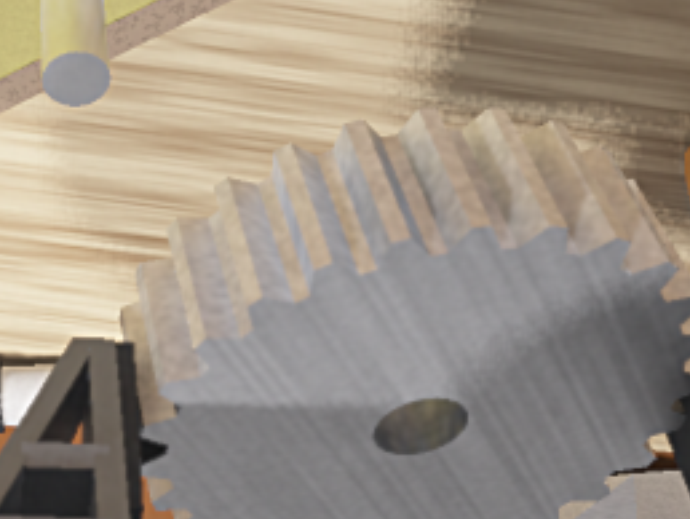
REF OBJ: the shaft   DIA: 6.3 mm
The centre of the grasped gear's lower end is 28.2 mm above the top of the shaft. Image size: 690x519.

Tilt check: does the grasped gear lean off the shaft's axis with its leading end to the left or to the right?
Left
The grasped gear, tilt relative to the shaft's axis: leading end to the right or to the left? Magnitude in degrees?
5 deg left
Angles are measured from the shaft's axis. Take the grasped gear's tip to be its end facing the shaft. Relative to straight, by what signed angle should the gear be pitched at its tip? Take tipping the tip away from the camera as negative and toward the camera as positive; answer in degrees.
-2°
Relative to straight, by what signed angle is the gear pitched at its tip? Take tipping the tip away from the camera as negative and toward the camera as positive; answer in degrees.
+2°
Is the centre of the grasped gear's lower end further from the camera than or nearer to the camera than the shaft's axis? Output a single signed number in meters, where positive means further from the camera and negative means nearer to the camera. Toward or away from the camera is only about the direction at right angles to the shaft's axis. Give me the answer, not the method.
0.006
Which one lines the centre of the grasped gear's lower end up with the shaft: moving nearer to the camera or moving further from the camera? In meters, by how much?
0.006 m nearer
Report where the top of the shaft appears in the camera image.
(76, 79)
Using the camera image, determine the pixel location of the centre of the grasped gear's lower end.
(377, 310)
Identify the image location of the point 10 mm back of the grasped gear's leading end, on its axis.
(415, 414)
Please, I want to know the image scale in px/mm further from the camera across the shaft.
8.8
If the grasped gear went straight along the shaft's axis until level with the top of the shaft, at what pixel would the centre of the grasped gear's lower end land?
(319, 86)
